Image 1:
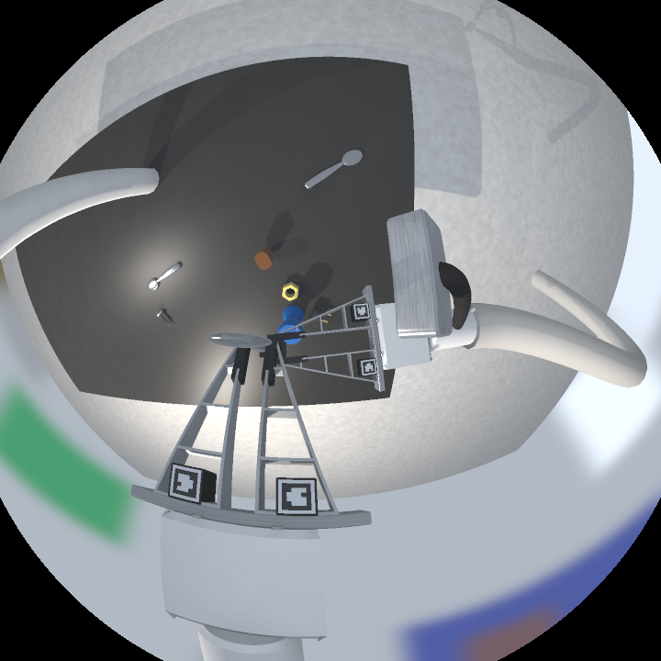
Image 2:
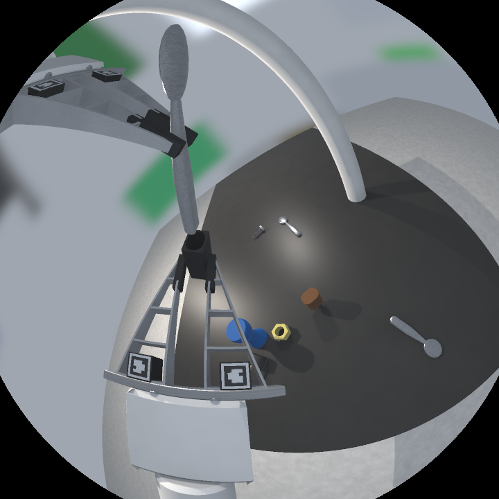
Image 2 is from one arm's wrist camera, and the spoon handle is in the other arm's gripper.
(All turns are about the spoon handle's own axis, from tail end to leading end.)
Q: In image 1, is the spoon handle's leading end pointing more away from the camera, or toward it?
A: away
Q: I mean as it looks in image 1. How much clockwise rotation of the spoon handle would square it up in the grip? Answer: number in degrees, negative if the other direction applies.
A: 0
